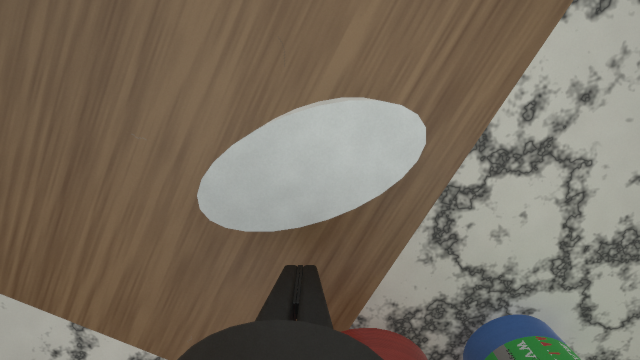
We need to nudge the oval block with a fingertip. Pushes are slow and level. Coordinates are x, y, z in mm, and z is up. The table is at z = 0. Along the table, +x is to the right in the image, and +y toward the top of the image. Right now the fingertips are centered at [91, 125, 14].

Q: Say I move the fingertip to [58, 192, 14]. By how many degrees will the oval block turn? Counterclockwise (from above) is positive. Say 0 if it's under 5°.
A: -47

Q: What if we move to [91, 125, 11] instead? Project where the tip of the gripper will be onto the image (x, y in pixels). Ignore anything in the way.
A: [301, 269]

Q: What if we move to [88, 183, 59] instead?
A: [274, 183]
